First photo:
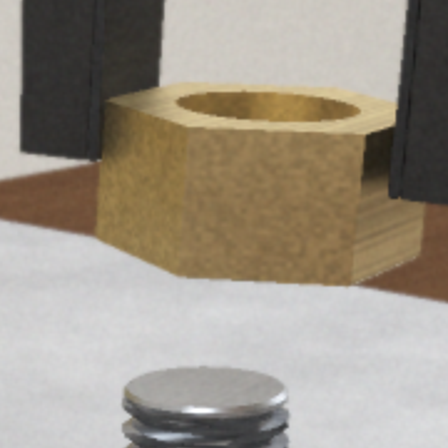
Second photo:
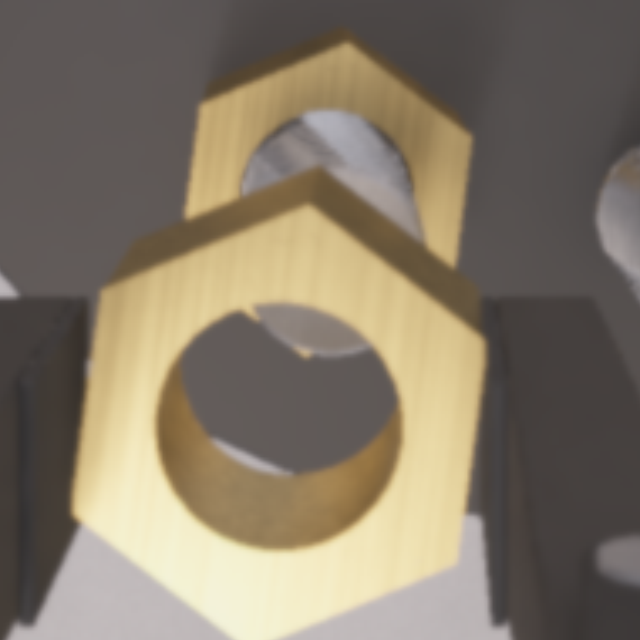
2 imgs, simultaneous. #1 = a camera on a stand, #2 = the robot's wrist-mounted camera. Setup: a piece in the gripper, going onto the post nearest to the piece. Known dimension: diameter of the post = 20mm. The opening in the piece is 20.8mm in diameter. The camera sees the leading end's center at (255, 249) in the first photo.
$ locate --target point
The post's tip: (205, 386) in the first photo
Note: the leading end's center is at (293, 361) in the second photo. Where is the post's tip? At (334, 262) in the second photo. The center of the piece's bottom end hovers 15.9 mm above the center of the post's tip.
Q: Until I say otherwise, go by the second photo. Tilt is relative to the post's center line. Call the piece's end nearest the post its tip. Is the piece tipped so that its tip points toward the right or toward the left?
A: Its tip points toward the right.
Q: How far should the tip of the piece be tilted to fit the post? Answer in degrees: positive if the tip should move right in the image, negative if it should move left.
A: -4°
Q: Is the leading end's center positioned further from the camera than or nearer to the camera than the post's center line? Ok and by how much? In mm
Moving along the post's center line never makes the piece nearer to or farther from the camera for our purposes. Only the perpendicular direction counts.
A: Further, 4.7 mm
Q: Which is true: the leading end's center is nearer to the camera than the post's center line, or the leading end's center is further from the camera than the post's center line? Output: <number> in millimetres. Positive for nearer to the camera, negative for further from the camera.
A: -4.7
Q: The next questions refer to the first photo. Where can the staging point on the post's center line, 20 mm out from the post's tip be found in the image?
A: (204, 220)
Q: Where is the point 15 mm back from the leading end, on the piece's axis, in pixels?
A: (265, 123)
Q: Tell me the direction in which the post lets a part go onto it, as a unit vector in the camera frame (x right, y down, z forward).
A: [0.06, 0.97, 0.24]
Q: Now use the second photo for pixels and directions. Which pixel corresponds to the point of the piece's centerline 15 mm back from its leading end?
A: (280, 418)
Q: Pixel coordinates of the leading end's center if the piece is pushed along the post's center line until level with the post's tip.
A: (292, 312)
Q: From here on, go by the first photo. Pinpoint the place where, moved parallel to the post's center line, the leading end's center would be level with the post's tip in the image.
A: (254, 379)
